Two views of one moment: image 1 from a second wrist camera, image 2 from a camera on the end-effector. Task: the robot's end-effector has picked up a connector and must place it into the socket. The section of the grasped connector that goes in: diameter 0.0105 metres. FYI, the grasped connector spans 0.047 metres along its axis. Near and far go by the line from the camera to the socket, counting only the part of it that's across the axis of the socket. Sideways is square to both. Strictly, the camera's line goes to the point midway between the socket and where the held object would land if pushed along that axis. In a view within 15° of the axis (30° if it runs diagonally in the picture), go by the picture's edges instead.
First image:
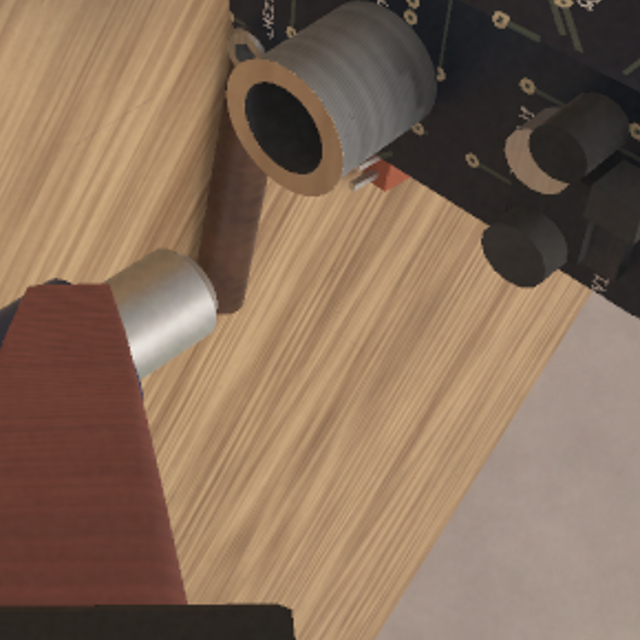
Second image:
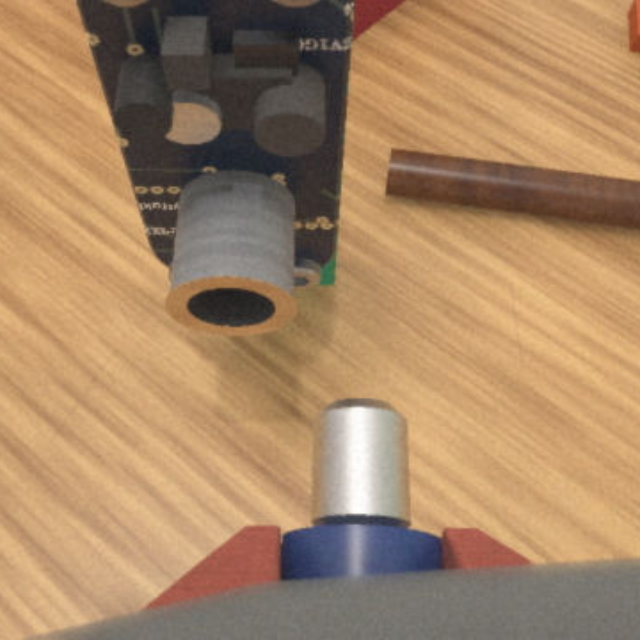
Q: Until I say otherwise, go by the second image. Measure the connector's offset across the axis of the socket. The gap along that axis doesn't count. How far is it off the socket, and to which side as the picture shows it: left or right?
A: 15 mm to the right
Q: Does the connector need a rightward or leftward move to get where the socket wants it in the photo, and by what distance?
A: Leftward, 15 mm
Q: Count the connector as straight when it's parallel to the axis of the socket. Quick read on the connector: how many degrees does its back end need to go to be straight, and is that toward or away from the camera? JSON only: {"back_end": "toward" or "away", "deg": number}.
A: {"back_end": "toward", "deg": 2}
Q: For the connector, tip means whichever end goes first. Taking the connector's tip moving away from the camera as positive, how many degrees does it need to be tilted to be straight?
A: 2°
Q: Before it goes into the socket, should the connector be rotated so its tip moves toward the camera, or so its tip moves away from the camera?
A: It should be rotated so its tip moves away from the camera.
